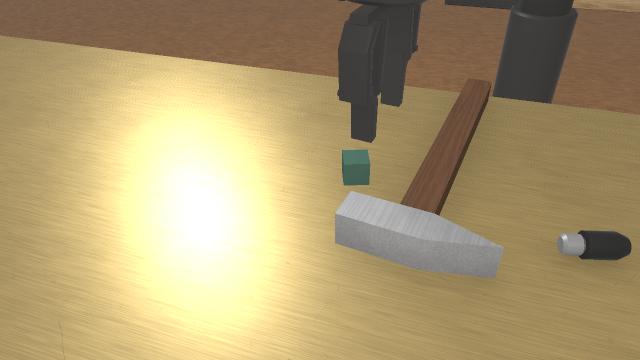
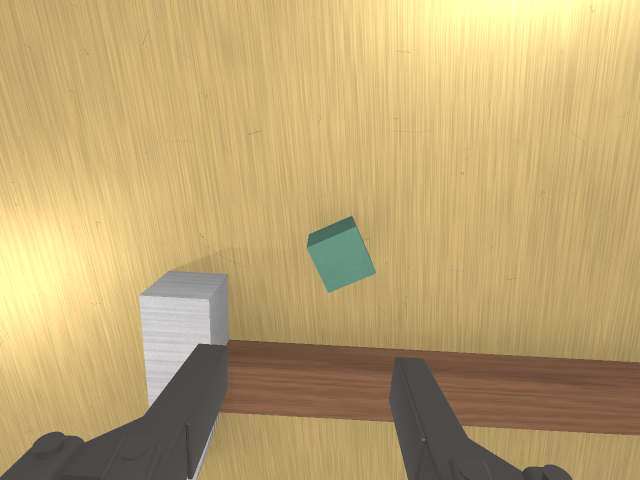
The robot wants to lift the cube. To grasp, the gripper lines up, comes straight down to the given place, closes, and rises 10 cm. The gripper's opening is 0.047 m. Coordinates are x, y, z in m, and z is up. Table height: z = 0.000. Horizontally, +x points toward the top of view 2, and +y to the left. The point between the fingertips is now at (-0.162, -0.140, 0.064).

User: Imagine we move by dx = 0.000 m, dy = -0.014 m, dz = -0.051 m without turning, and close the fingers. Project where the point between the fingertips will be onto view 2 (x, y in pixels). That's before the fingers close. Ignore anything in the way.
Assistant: (348, 298)

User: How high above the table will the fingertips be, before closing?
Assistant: 0.013 m

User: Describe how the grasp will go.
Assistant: It slips out as the fingers close.
